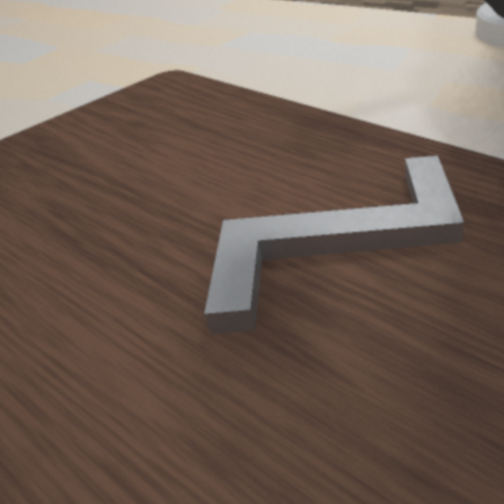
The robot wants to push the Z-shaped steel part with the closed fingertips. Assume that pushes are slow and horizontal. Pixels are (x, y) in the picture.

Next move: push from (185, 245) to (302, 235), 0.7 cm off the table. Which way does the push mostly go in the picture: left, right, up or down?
right

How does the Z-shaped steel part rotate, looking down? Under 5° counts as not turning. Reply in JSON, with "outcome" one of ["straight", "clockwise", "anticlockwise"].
{"outcome": "straight"}
